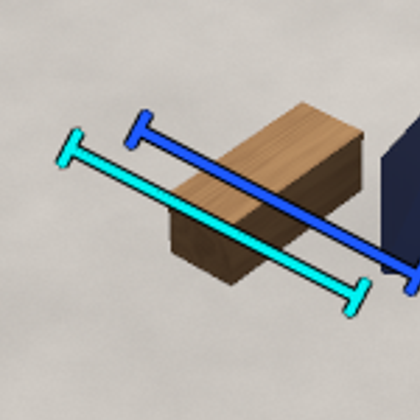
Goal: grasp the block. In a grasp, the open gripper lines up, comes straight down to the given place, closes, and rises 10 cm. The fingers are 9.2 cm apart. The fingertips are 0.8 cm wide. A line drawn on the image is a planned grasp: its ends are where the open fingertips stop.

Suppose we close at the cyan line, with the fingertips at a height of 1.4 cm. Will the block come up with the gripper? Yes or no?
Yes
